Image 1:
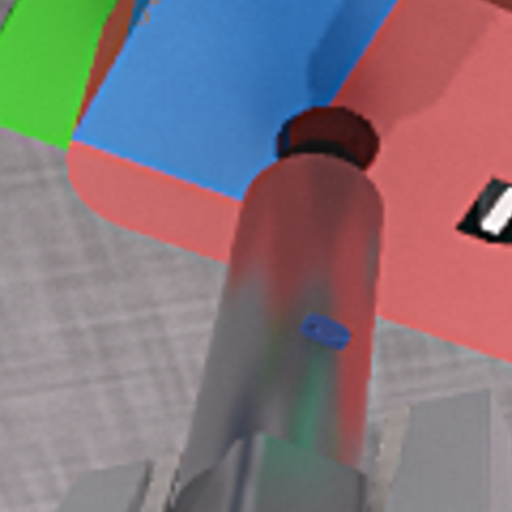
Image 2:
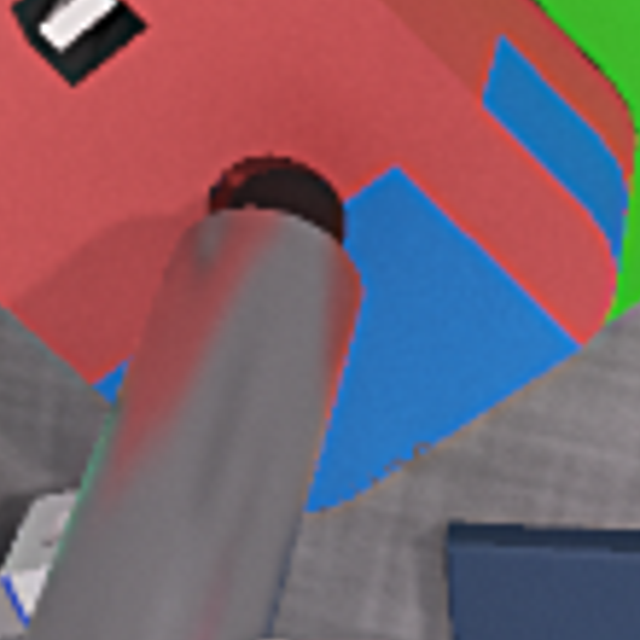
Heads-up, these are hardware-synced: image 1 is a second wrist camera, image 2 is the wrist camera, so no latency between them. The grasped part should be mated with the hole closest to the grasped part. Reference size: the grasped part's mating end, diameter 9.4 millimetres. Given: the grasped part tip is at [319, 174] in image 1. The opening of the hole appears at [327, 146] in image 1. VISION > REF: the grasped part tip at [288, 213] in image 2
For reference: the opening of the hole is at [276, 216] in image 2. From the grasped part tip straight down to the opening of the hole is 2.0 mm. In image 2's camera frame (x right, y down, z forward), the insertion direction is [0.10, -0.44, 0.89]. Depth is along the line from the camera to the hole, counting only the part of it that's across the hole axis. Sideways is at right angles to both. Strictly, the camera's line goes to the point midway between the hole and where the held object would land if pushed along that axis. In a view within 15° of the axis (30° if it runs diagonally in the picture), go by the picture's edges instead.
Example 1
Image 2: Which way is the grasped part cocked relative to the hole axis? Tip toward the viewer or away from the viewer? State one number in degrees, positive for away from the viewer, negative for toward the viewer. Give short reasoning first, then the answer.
If it were straight, the grasped part would be seen about 36° from end-on
It's seen about 44° from end-on
Its rear end leans 44 - 36 = 8° away from the viewer, so its tip points toward the viewer
Answer: -8
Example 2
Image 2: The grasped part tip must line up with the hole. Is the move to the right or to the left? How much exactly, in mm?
left, 0.8 mm
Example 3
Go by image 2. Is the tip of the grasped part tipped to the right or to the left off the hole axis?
left
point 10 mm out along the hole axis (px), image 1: [323, 208]
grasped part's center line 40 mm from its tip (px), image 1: [278, 430]
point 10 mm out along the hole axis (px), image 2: [245, 291]
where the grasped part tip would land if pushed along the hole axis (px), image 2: [294, 199]
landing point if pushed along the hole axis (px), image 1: [319, 162]
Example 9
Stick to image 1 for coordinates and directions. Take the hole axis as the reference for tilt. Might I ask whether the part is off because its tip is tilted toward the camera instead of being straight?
No
